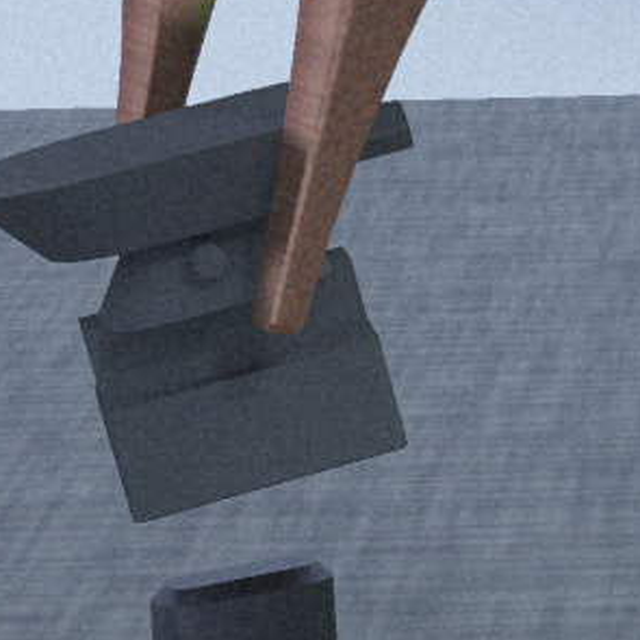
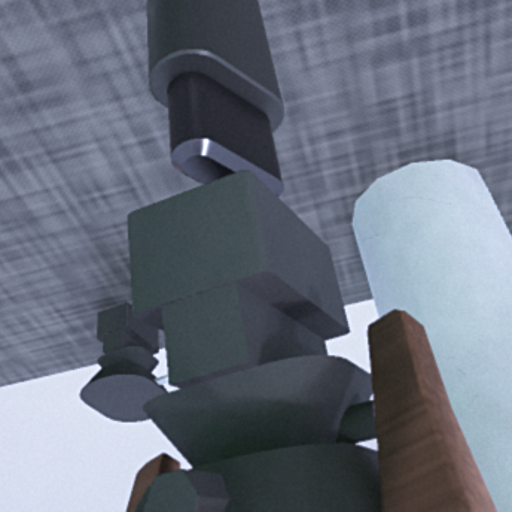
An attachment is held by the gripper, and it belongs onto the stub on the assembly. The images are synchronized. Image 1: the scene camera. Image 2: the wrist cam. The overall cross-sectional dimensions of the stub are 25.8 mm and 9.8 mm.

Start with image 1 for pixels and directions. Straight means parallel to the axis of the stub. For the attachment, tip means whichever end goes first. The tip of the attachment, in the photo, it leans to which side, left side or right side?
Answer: right
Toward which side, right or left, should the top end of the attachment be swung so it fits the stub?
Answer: right
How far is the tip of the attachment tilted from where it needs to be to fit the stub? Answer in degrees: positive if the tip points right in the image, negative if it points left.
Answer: +12°
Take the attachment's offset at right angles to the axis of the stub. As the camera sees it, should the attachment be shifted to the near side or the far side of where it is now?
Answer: the far side
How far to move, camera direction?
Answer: 1.3 mm away from the camera.
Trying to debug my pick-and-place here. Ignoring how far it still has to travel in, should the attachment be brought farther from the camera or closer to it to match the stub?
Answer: Farther
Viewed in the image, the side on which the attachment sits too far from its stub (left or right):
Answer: Right
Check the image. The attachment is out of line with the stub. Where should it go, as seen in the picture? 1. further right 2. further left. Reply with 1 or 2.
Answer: 2
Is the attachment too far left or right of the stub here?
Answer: right
